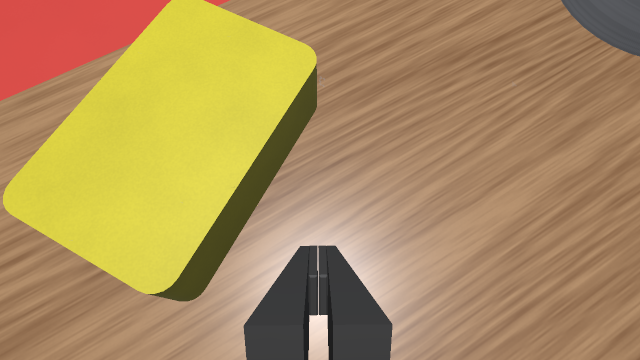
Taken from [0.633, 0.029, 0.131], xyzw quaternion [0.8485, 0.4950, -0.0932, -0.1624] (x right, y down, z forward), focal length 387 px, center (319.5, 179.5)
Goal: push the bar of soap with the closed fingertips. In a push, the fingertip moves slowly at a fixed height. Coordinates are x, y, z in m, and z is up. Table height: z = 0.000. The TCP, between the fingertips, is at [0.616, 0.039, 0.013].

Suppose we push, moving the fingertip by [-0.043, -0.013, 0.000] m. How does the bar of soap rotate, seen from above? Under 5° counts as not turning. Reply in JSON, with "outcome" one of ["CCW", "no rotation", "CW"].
{"outcome": "no rotation"}

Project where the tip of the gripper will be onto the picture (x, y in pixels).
[221, 168]
